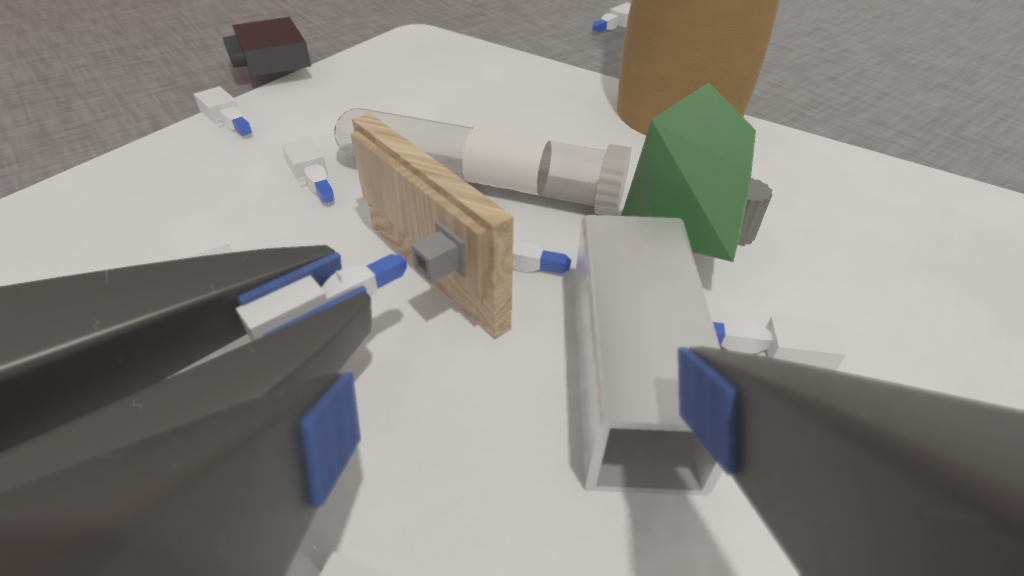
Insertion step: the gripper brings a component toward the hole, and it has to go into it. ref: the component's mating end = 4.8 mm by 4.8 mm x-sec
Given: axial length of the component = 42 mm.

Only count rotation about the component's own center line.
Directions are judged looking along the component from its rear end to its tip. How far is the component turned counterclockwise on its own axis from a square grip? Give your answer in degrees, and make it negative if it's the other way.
14

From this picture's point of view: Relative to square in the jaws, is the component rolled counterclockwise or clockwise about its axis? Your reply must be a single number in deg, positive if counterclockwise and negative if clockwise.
14

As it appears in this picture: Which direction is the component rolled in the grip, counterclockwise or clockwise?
Counterclockwise

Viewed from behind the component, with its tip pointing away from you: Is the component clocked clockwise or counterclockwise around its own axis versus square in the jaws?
Counterclockwise
